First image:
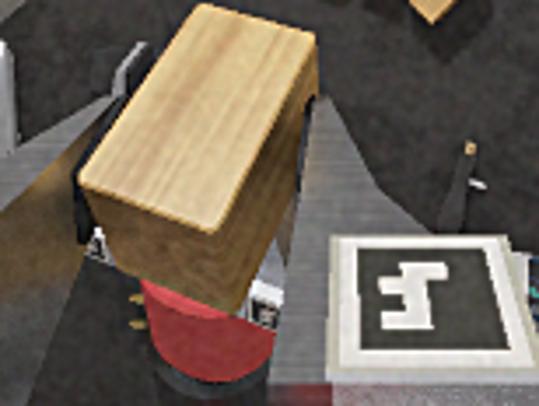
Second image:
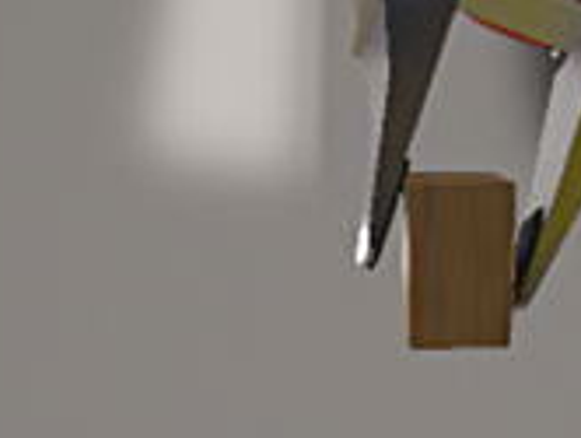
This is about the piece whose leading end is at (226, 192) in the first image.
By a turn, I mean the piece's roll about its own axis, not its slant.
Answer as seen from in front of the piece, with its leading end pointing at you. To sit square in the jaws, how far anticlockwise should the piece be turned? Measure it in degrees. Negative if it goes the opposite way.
-20
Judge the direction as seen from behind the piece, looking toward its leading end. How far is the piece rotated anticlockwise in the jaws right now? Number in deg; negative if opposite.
-20
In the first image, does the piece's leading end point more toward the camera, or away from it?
away
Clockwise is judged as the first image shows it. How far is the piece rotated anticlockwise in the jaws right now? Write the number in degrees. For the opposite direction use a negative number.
-20
